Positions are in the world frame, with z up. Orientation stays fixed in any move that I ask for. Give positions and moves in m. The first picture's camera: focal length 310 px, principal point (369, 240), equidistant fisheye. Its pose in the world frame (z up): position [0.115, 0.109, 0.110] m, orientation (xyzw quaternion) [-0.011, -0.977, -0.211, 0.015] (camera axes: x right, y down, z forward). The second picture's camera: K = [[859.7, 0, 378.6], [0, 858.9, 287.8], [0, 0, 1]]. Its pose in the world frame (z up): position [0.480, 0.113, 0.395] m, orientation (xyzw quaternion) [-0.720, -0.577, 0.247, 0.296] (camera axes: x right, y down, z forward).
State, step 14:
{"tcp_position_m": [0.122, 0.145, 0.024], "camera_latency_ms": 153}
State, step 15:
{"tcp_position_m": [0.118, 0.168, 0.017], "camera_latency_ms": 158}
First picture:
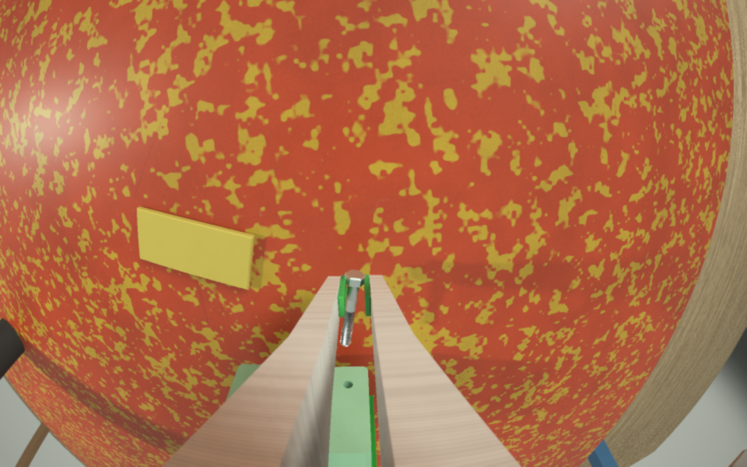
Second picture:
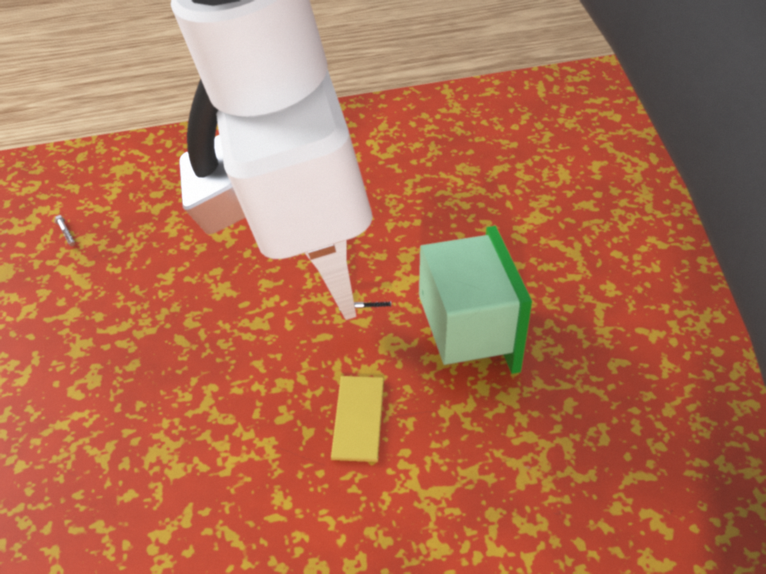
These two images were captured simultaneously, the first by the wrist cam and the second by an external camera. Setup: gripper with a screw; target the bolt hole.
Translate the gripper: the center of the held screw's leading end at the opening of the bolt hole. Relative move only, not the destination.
[0.000, 0.020, 0.005]
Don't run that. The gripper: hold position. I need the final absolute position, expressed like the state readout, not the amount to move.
[0.118, 0.168, 0.017]
